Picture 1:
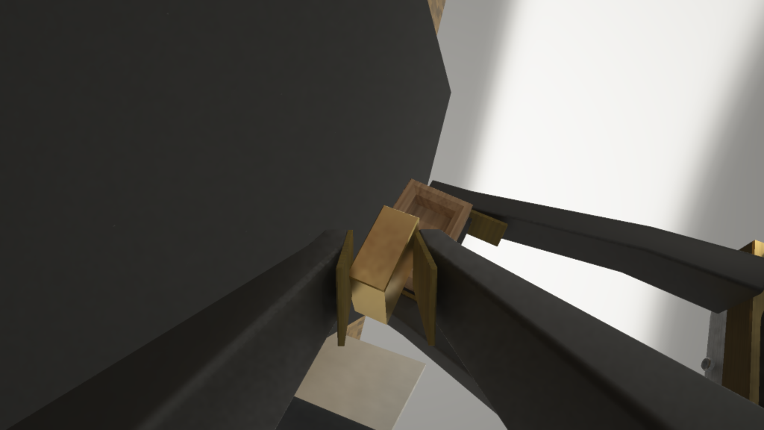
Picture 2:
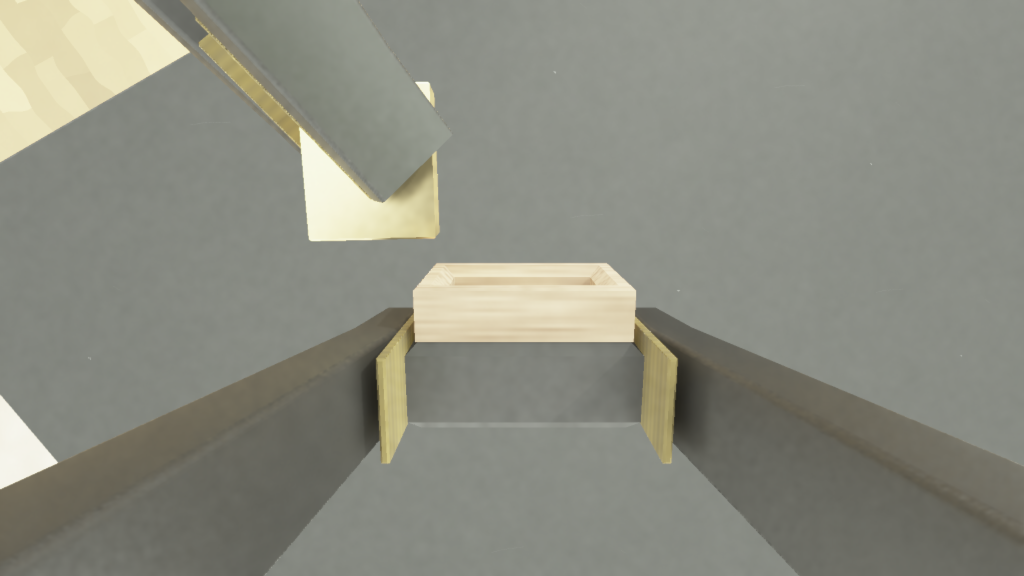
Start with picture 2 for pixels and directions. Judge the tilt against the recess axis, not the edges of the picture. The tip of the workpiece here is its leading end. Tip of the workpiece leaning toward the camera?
Yes
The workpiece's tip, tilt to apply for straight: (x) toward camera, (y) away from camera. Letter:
y
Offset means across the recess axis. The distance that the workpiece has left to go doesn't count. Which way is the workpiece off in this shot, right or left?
It's off to the left.
